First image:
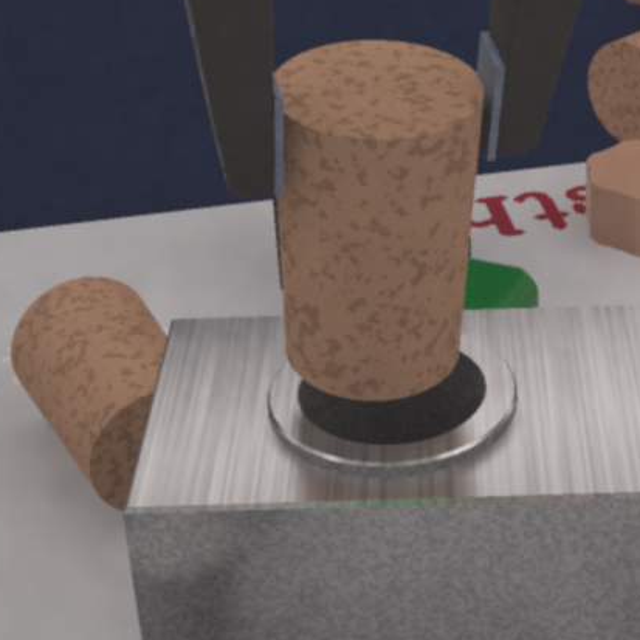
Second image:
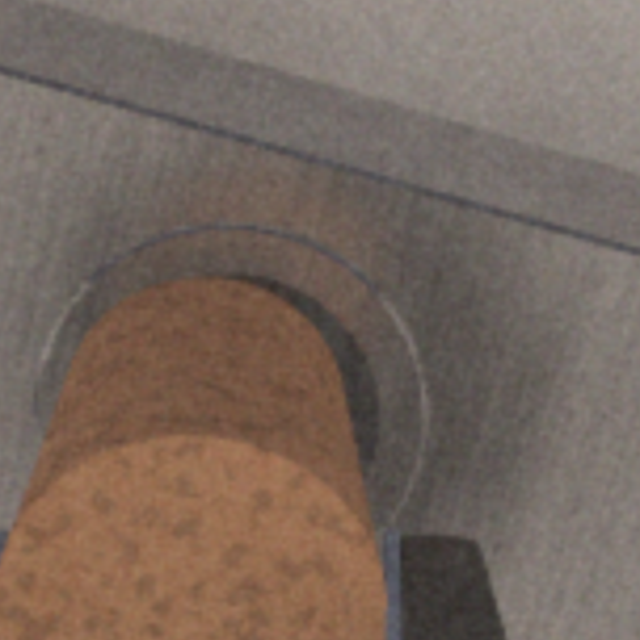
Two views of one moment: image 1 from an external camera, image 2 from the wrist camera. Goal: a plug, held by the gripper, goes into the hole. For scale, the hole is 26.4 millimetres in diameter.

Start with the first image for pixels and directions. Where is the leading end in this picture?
(372, 346)

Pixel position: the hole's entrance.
(392, 388)

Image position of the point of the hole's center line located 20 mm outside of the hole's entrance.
(385, 264)

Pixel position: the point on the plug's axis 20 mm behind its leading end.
(375, 225)

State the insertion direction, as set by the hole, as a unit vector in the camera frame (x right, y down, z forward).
[0.03, 0.88, 0.47]

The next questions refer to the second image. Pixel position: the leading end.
(204, 410)

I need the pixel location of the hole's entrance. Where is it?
(230, 418)

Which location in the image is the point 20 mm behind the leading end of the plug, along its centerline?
(198, 501)

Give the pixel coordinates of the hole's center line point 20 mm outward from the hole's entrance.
(215, 488)

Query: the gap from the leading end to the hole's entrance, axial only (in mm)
6

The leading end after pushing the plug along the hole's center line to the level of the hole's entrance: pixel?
(209, 392)

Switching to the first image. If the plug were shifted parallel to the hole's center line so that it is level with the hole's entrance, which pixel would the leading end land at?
(374, 381)

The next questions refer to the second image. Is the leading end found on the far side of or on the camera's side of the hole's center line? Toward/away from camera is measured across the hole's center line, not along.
Camera's side

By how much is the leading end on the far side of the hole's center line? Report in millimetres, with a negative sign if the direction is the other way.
-2

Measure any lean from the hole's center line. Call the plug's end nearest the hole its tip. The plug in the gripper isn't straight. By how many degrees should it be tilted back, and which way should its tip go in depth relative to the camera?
4°, tip away from the camera

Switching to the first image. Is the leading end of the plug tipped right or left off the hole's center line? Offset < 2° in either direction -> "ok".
Left
